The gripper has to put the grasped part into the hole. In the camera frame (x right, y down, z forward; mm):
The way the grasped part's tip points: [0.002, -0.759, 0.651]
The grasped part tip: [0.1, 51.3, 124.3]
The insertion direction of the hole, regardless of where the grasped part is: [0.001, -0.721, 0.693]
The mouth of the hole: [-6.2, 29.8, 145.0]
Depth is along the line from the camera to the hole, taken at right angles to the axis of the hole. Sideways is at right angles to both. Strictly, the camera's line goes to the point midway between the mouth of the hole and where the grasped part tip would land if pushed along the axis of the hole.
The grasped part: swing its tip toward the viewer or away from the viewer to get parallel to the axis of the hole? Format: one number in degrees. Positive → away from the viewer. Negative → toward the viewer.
3
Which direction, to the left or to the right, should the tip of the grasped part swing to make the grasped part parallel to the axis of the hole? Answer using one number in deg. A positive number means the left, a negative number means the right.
0
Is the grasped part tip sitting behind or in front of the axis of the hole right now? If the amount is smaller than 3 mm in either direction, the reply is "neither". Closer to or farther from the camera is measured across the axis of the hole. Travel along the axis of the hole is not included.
neither
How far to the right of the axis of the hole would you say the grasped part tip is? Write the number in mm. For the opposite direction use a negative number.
6
